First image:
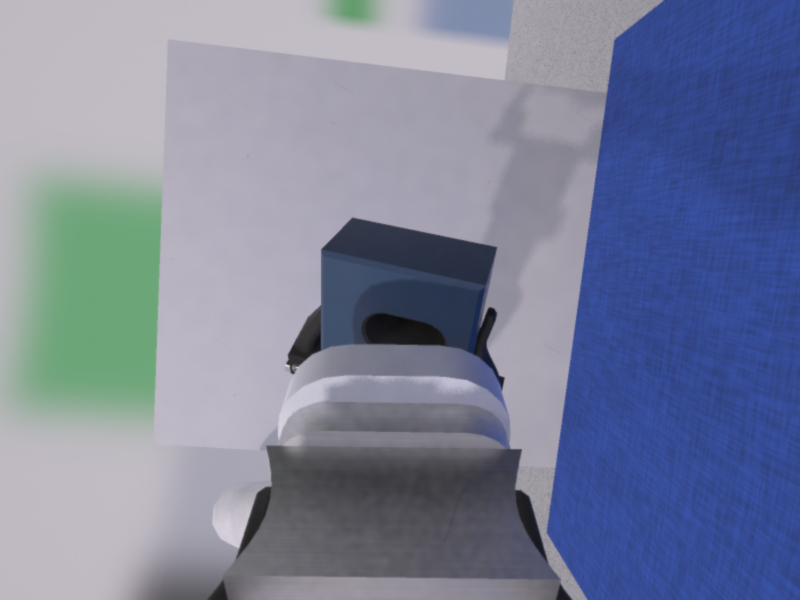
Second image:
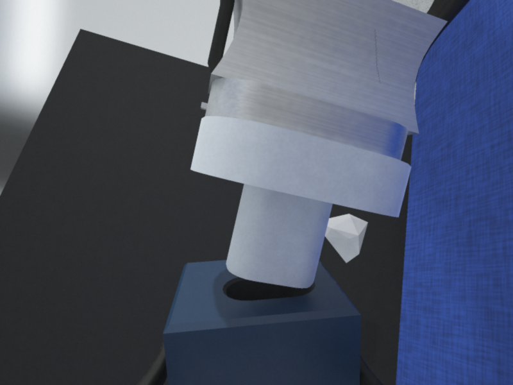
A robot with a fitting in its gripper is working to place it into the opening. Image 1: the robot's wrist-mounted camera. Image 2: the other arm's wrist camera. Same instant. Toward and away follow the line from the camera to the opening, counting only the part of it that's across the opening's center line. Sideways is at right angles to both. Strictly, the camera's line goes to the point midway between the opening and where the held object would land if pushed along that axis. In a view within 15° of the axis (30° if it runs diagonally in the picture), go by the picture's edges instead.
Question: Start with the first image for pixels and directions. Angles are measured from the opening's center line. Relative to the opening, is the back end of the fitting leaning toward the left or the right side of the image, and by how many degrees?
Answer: Toward the right side, 13.8 degrees
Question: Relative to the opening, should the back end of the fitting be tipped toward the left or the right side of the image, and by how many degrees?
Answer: Toward the left side, 13.8 degrees
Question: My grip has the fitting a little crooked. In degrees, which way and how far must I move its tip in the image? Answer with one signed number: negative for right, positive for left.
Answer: -13.8°
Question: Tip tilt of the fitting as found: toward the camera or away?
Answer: As found, the tip is tilted 9.9° away from the camera.
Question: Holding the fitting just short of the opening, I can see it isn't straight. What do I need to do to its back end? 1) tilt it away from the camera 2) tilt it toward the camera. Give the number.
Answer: 1
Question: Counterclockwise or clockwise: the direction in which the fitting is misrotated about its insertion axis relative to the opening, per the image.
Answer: counterclockwise
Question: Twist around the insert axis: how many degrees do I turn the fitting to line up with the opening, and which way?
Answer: 4.7°, clockwise
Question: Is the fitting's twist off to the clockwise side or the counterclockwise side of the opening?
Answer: counterclockwise
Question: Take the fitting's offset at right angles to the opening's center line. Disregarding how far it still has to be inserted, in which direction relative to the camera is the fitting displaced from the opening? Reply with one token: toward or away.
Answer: away
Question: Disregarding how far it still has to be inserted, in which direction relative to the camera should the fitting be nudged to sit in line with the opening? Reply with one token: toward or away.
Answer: toward
